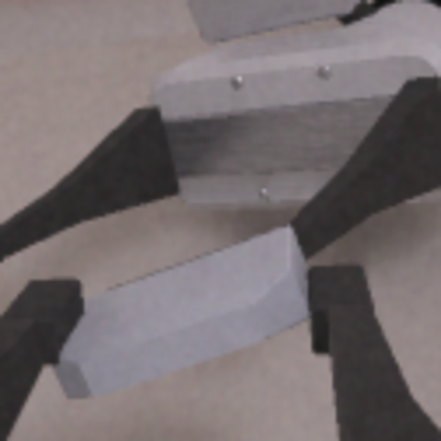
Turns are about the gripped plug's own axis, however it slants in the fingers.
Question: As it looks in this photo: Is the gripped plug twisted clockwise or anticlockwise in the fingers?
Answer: Anticlockwise
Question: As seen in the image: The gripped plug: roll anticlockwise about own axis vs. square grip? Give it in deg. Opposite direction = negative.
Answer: +17.3
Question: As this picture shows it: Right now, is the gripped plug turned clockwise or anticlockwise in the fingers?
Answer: Anticlockwise
